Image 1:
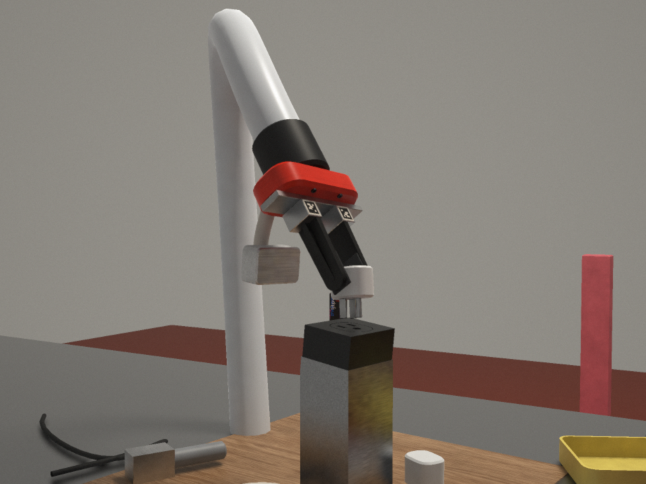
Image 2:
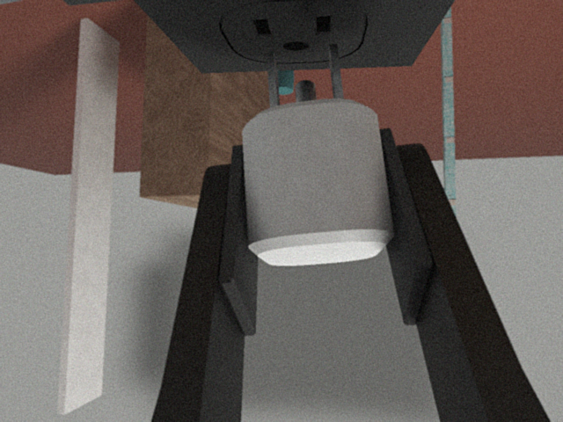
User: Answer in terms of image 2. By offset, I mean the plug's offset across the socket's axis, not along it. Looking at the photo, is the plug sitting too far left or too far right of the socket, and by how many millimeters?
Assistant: Too far right, 2.0 mm

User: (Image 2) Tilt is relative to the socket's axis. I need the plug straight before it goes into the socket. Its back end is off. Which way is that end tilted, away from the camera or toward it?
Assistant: Toward the camera.

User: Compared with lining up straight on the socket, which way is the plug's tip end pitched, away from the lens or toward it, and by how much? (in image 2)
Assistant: Away from the lens, 15°

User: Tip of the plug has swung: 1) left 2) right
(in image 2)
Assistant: 1

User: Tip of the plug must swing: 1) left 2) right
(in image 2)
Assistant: 2
